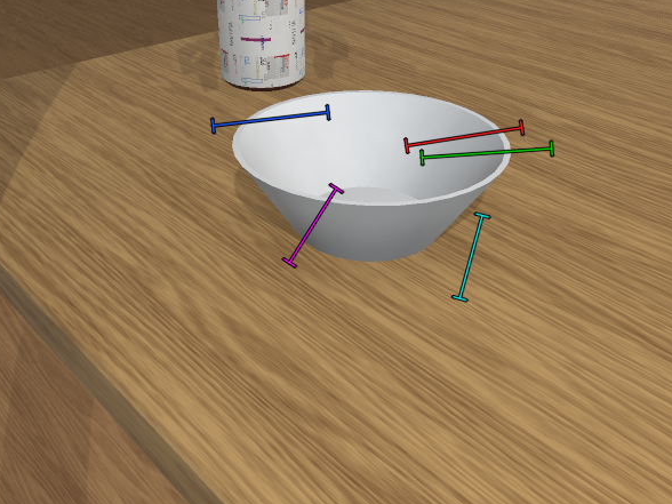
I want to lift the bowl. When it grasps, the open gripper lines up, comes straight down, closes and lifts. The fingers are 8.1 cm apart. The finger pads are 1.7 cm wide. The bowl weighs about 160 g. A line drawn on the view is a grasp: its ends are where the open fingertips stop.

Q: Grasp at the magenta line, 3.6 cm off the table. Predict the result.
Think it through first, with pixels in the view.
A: Open fingertips: (289, 262) and (336, 188)
Way in: clear.
The fingers overlap it by 2.0 cm from their tips.
Width at the pads: 1.8 cm
Once gripped, the pads press on it about 25° from head-on.
Weight: about 160 g
Center of mass: (368, 188), 7.2 cm horizontally from the middle of where it's gripped
That's more twist than the pads can resist.
Answer: It swings in the fingers, since they grip too far from its center of mass.
